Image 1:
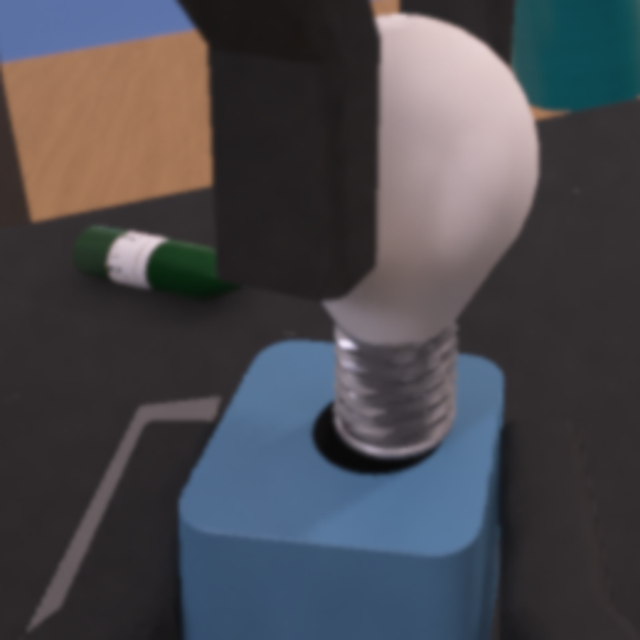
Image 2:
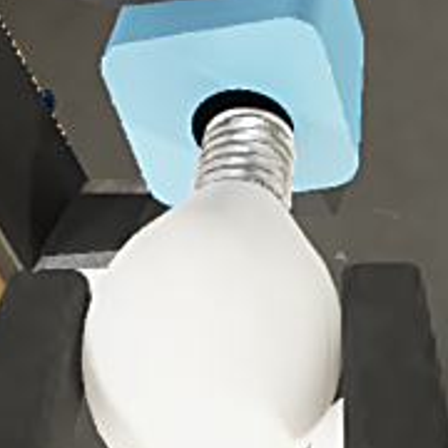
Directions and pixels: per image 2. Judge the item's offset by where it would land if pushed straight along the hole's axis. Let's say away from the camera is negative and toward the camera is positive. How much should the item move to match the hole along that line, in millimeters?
+1.3 mm
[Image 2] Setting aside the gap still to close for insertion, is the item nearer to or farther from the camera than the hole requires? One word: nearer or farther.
farther
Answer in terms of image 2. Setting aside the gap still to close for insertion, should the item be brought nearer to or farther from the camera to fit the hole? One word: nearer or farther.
nearer
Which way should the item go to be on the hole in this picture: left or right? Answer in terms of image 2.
left
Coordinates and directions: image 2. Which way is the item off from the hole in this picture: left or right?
right
